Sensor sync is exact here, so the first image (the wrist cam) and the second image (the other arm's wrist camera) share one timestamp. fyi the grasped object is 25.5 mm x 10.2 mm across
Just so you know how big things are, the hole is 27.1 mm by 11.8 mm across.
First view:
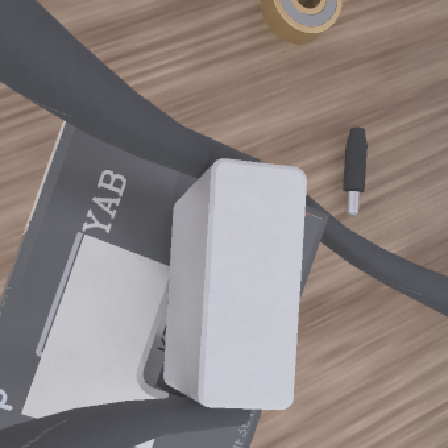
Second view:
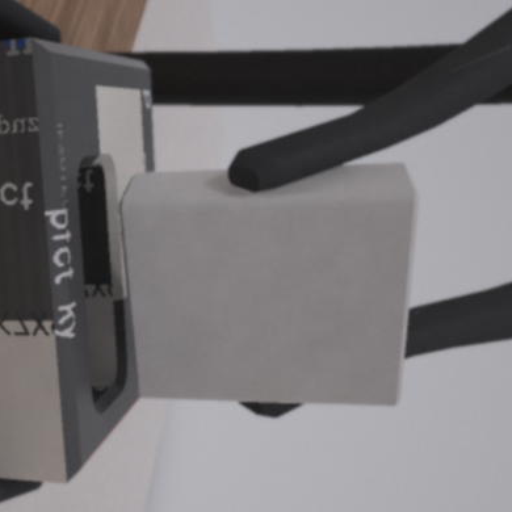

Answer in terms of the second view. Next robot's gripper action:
Swing the grasped object's back end 6 deg to the near side, pivoting on its leading end. Roll it 16 deg clockwise, as seen from its back end. Shift the grasped object 0.6 mm toward the top of the picture and 2.2 mm to the near side. Then push it straight in.
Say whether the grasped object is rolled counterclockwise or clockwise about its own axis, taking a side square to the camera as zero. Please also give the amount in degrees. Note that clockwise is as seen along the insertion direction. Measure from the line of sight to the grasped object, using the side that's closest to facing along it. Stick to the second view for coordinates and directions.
counterclockwise, 27 deg
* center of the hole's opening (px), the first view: (210, 306)
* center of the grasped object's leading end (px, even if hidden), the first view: (204, 295)
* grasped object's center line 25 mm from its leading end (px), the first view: (244, 287)
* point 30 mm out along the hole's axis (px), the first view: (283, 315)
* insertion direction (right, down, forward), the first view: [-0.34, -0.09, 0.94]
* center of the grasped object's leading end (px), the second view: (134, 288)
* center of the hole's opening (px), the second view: (104, 283)
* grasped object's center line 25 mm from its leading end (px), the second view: (358, 287)
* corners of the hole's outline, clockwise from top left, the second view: (79, 168), (112, 161), (126, 379), (96, 410)
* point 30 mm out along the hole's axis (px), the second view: (380, 282)
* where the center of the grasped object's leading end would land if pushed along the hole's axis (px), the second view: (110, 288)
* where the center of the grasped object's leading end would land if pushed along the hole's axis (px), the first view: (199, 295)
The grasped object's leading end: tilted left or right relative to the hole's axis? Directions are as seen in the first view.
right
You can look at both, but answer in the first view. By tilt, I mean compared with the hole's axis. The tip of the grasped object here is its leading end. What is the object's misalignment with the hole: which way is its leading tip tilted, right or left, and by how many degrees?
Right, 5 degrees
